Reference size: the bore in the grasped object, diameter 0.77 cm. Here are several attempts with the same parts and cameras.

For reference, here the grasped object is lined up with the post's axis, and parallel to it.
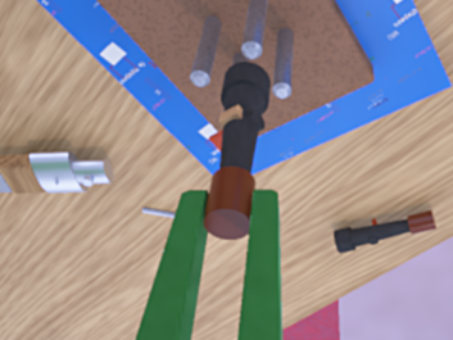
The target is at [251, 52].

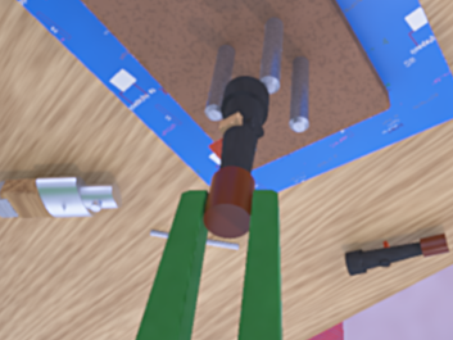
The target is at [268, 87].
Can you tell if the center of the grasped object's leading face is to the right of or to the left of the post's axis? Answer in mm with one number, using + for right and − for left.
-7

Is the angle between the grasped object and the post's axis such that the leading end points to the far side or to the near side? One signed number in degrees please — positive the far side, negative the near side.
+6

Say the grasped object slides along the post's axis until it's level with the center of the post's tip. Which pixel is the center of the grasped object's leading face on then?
[247, 89]

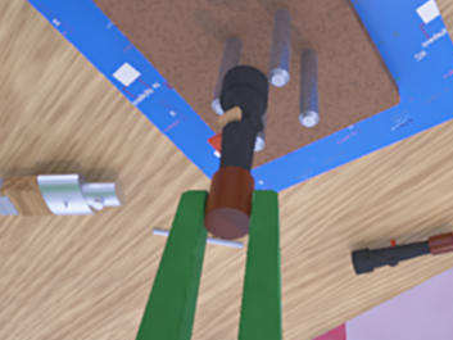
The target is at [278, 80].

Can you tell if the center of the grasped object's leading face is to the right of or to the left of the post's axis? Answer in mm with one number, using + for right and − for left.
-11

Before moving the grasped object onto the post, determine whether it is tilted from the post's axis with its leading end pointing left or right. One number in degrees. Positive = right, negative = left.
0

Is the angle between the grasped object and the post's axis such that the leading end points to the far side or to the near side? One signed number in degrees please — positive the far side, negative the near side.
+2

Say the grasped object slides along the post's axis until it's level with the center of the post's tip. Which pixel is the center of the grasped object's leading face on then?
[245, 84]

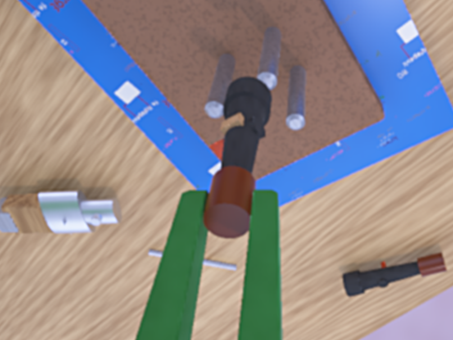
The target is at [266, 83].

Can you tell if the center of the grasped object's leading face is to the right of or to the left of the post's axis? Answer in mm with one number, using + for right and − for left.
-5

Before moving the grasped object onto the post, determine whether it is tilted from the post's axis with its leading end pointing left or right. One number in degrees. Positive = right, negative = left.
0

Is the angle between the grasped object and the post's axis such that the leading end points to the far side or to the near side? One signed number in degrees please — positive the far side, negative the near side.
0

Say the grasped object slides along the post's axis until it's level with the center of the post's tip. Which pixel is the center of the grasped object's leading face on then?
[252, 79]

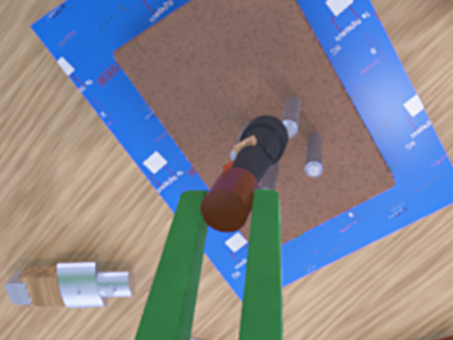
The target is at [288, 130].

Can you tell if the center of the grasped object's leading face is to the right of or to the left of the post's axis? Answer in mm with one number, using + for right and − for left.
-7

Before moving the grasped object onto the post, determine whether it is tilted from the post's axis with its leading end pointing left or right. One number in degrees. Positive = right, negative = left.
+5

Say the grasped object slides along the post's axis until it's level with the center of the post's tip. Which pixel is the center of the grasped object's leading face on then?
[271, 120]

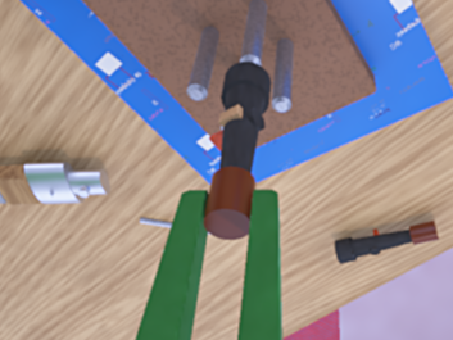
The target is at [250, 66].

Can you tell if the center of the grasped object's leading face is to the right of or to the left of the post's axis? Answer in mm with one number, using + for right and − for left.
0

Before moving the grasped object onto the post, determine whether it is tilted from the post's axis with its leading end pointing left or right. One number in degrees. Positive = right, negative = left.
0

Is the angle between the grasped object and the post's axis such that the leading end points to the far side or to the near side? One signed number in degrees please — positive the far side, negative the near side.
0

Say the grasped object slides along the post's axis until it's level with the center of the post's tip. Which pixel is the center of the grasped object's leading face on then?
[249, 66]
